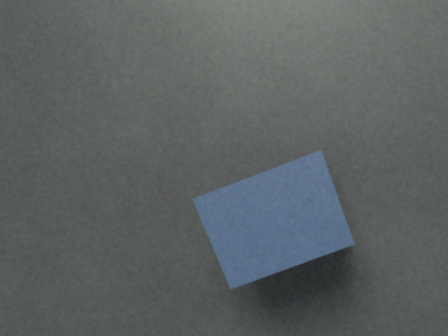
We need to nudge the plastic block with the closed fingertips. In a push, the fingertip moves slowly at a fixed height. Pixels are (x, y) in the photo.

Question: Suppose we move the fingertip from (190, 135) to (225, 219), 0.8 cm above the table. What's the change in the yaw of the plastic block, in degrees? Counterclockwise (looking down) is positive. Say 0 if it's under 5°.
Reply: 32
